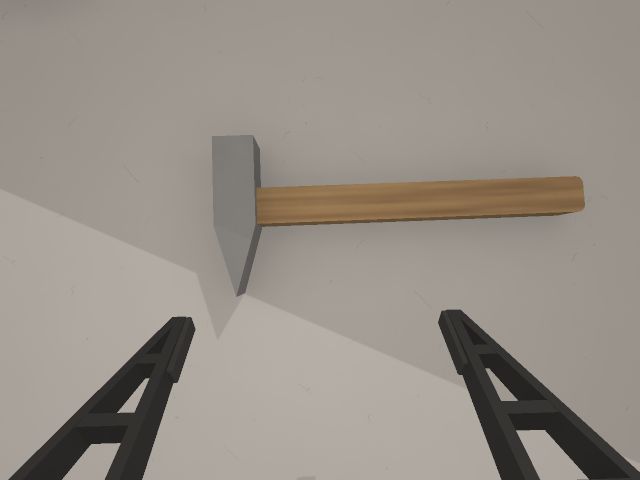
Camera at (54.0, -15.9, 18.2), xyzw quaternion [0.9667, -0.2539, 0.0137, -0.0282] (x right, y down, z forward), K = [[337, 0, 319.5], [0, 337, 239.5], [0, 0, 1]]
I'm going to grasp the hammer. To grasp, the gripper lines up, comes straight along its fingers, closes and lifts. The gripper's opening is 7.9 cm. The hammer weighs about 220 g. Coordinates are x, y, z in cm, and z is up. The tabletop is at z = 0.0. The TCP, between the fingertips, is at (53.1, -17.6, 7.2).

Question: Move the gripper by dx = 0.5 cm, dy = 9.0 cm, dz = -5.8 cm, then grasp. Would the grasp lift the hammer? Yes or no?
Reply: Yes
